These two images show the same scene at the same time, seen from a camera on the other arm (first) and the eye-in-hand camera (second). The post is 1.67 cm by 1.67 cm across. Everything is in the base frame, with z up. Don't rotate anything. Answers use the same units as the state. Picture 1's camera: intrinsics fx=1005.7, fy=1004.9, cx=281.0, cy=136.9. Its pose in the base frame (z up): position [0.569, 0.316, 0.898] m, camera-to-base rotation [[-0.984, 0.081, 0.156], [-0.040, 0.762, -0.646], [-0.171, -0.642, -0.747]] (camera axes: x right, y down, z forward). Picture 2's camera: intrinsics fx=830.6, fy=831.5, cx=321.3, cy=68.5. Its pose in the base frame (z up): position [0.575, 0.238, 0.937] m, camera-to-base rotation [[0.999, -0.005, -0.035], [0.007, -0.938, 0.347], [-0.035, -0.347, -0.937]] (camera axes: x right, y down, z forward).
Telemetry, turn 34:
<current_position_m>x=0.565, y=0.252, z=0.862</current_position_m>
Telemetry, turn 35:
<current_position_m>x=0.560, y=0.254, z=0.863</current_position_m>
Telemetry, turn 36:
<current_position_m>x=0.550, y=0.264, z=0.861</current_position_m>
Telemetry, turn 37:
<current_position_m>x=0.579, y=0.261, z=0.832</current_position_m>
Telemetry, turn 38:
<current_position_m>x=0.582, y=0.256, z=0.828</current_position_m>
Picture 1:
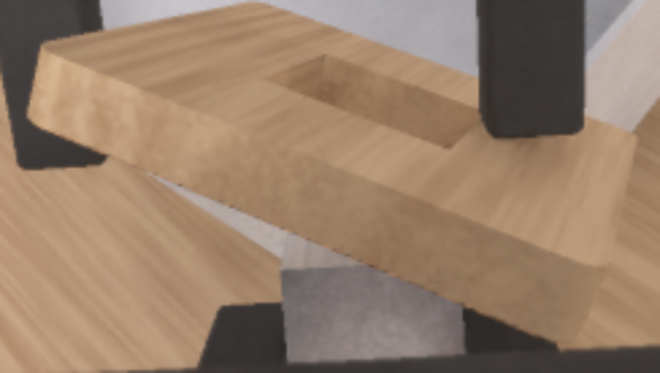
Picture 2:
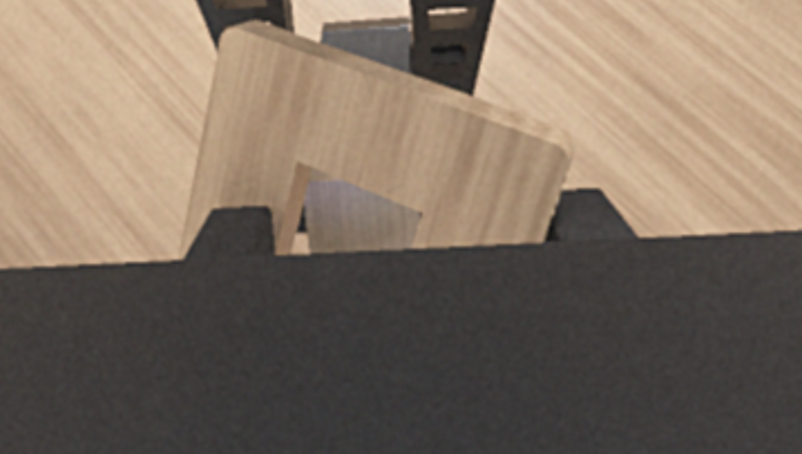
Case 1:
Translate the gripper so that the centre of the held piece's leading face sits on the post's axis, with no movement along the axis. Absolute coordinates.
x=0.582, y=0.251, z=0.825
